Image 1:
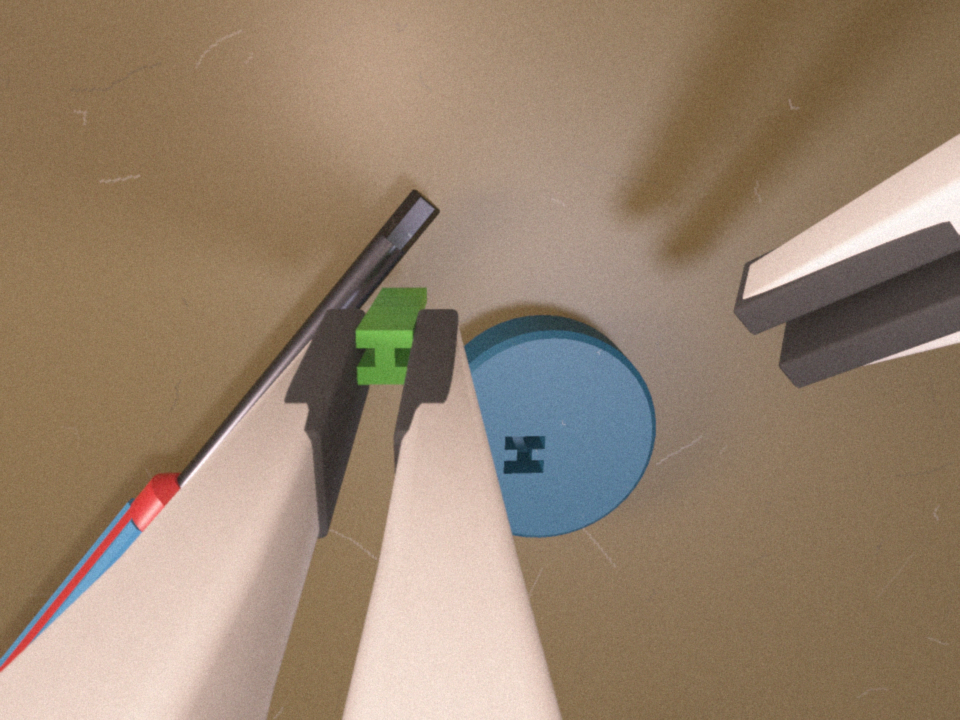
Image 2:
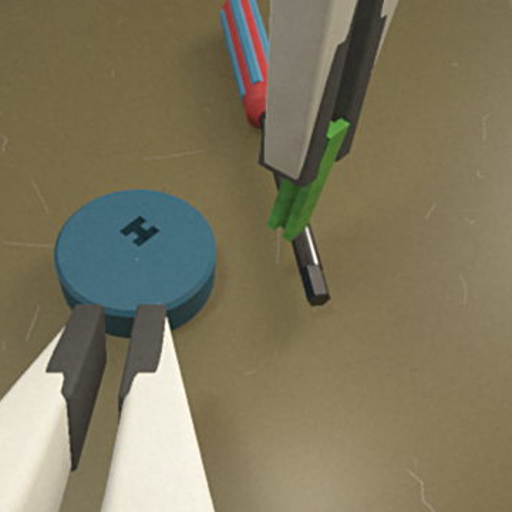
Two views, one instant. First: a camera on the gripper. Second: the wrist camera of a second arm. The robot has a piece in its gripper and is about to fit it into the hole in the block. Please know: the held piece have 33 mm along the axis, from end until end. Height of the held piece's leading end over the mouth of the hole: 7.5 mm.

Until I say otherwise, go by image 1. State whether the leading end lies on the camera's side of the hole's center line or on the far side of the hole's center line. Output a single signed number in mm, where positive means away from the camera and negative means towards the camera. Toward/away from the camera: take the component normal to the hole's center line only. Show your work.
Image 1: leading end at [405, 309], hole at [524, 454]
Image 2: leading end at [286, 226], hole at [139, 231]
Let g be the gap along the axis, d the offset away from image 1's camera, and s the offset to the right in image 1
s ≈ -13.0 mm
In image 1 it looks -31.0 mm out along the axis: 0.45 g + 0.89 d + 0.07 s = -31.0
In image 2 it looks -2.2 mm out along the axis: 0.65 g + 0.41 d - 0.64 s = -2.2
Solving: g = 7.5 mm, d = -37.6 mm
=> -37.6

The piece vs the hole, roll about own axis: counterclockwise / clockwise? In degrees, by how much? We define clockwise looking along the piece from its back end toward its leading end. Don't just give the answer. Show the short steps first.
Across its leading end, its midline runs from [383, 309] to [427, 309]
Matched to the hole, that would run from [383, 308] to [427, 309]
So it's rolled about 2° counterclockwise
=> 2° counterclockwise

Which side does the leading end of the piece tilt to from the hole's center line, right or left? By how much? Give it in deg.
6° right

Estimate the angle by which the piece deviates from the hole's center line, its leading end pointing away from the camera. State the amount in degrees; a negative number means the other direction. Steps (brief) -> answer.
Leading end at [405, 309]
30 mm back along its center line: [387, 352]
If it were straight, that would be at [413, 365]
The difference has a component of 19.7 px towards the camera
At about 6.77 px/mm, that's 19.7 / 6.77 = 2.9 mm
Its back end leans asin(2.9 / 30) = 6° that way, so its leading end points away from the camera
=> 6
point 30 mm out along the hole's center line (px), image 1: [555, 532]
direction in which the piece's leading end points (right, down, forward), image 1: [0.00, -0.26, 0.97]
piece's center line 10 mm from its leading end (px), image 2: [297, 199]
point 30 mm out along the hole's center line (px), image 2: [131, 147]
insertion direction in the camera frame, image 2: [0.00, 0.51, 0.86]
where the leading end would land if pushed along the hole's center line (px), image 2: [282, 245]
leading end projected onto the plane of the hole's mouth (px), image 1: [403, 298]
